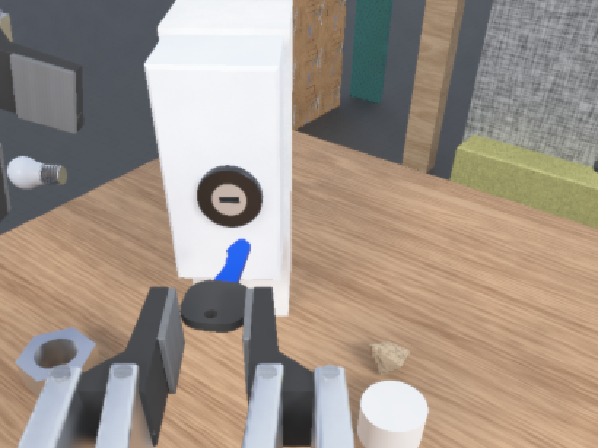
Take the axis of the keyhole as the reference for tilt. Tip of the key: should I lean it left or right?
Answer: Left.

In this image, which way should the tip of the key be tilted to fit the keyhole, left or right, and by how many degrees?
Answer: Left, 7 degrees

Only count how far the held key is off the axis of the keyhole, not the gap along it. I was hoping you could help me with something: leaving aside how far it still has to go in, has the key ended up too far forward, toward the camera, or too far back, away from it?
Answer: forward

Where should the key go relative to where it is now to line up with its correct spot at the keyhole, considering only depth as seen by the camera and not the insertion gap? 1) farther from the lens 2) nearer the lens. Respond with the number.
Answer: 1

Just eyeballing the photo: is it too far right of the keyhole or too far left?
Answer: It's too far right.
